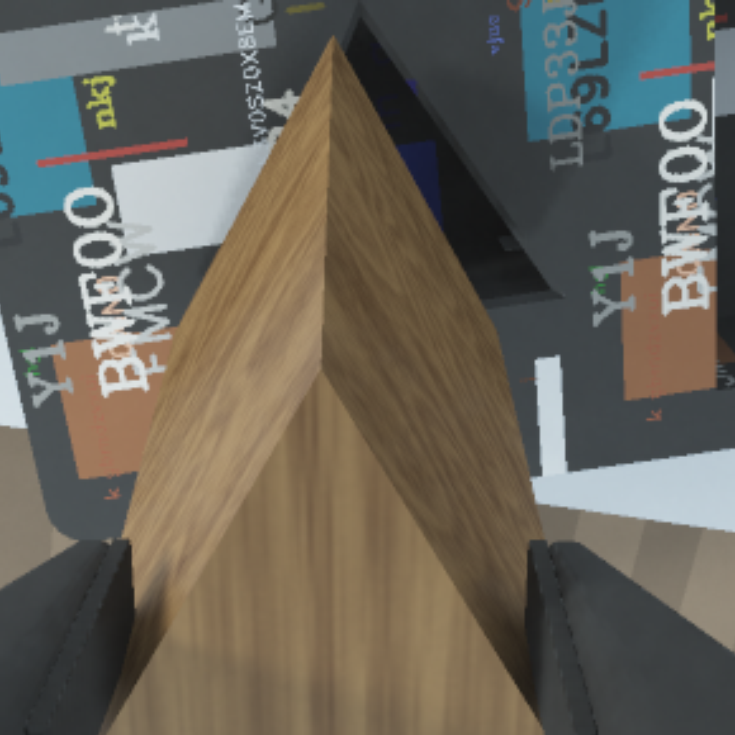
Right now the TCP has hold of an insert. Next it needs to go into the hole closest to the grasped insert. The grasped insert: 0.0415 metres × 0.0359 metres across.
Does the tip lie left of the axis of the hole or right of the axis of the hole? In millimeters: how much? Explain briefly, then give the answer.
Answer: Tip at (334, 238), hole at (382, 221)
Gap along the axis ≈ 6.6 mm
Pushed straight in, it lands at (331, 224)
Its miss has a component of 50.0 px left
Scale that way ≈ 7.83 px/mm
Offset = 50.0 / 7.83 = 6.4 mm
Final answer: Left, 6.4 mm
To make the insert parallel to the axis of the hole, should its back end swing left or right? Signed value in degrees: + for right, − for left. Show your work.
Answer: Tip at (334, 238)
50 mm back along its center line: (331, 380)
If it were straight, that would be at (371, 373)
The difference has a component of 39.7 px left
At about 10.04 px/mm, that's 39.7 / 10.04 = 4.0 mm
Its back end leans asin(4.0 / 50) = 5° that way, so its tip points right
Final answer: 5
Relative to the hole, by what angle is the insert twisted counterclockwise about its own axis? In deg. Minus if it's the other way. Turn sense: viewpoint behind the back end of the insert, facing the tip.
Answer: -7
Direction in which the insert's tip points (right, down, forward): [0.01, -0.53, 0.85]
